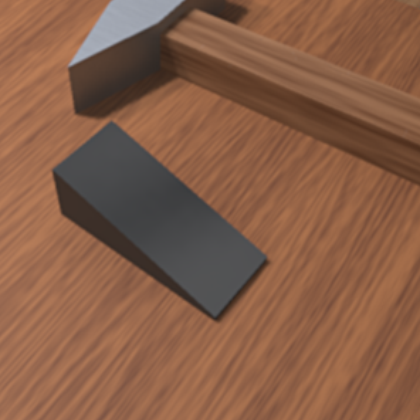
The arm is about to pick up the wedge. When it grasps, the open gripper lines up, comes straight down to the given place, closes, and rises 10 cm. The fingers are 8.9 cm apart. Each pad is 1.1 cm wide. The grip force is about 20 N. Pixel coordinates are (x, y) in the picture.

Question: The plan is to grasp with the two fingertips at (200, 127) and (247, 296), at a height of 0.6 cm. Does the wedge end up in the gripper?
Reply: No.
